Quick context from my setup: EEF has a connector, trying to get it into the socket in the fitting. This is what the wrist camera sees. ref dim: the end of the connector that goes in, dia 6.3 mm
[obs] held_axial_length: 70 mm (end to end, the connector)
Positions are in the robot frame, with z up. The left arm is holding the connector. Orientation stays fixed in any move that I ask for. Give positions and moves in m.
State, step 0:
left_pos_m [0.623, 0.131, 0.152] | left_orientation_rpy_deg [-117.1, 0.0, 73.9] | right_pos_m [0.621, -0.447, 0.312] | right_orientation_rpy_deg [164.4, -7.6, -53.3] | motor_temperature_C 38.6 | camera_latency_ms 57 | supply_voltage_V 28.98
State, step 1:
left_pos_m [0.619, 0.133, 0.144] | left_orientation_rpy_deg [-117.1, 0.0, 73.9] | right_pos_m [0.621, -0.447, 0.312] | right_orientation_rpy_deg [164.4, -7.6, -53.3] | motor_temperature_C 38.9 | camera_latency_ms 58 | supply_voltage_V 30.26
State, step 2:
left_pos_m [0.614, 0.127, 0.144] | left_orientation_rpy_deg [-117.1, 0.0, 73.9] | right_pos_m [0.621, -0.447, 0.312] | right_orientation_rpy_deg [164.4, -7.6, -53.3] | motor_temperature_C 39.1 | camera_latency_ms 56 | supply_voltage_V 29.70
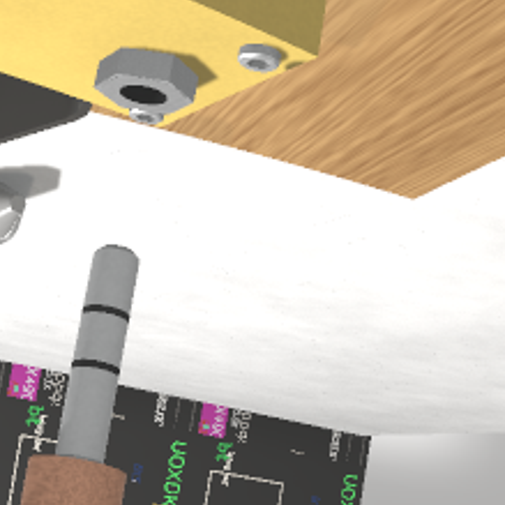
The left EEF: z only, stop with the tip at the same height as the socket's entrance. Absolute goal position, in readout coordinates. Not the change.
[0.614, 0.127, 0.120]
